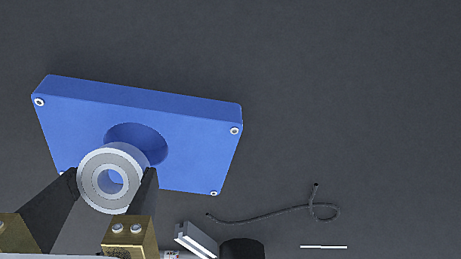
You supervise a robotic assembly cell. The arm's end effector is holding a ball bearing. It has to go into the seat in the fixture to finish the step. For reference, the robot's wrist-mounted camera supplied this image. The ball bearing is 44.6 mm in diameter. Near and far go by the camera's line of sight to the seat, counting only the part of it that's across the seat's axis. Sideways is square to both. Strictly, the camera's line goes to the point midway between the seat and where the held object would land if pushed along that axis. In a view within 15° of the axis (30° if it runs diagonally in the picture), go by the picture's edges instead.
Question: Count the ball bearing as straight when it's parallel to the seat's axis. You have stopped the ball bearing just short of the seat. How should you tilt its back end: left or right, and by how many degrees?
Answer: Right, 13.2°
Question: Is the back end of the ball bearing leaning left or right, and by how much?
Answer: Left, 13.2°
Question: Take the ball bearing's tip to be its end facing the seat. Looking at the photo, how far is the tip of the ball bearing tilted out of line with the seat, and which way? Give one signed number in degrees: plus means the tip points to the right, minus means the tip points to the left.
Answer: 13.2°
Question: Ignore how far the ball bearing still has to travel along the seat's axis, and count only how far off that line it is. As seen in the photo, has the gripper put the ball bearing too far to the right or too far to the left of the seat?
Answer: It has put it too far to the left.
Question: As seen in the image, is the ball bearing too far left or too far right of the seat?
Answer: Too far left
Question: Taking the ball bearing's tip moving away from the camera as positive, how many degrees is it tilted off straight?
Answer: 30.9°
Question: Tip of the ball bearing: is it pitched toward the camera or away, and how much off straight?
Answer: Away, 30.9°
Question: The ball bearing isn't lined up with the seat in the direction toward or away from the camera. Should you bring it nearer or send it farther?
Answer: Nearer
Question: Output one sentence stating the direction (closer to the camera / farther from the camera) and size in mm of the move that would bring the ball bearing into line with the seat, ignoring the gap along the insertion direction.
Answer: Move it 10.6 mm closer to the camera.
